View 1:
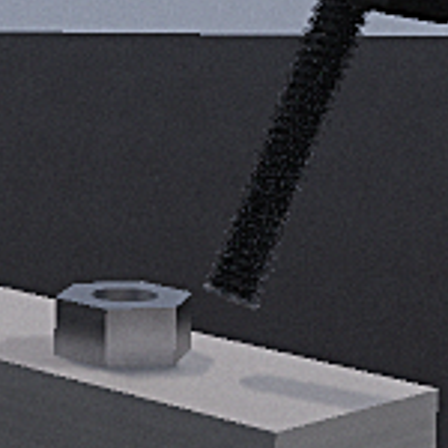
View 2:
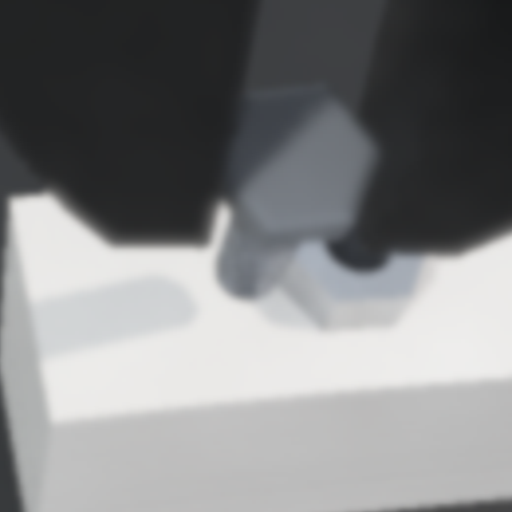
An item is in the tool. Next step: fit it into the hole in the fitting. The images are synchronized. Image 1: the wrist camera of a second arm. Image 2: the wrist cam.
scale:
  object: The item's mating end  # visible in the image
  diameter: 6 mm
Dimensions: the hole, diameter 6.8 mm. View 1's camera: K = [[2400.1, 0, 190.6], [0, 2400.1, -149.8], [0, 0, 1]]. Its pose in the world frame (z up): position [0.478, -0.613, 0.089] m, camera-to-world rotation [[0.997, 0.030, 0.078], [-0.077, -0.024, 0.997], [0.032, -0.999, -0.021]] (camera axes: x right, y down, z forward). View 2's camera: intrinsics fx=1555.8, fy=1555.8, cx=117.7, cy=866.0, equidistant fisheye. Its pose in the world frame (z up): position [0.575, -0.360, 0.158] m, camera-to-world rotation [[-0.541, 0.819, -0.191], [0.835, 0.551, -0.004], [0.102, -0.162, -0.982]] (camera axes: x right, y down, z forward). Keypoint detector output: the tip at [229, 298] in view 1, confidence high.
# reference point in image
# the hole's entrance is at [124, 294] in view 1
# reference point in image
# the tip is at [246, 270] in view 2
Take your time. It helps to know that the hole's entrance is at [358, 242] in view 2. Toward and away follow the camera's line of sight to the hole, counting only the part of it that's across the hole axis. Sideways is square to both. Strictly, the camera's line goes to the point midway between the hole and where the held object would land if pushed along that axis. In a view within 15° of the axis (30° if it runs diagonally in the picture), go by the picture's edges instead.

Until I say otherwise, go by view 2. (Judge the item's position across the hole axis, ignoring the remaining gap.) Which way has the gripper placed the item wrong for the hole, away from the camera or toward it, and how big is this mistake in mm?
Toward the camera, 8.3 mm.
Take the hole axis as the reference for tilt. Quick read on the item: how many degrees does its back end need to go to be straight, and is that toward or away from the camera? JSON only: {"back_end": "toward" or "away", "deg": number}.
{"back_end": "away", "deg": 21.5}
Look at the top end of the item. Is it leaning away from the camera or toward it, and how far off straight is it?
Toward the camera, 21.5 degrees
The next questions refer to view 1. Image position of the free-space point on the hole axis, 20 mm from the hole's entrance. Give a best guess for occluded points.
[130, 96]
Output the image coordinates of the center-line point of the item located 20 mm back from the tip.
[303, 107]
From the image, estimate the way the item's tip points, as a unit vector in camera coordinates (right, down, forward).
[-0.37, 0.92, -0.12]
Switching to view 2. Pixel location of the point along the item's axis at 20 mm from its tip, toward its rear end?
[267, 223]
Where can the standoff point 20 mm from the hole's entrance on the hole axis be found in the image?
[417, 116]
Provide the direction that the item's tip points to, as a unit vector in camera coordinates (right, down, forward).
[0.00, -0.20, 0.98]
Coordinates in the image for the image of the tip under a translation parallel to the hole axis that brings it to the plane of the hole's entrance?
[244, 276]
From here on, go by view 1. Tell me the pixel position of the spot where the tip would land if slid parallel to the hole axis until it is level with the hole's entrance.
[228, 310]
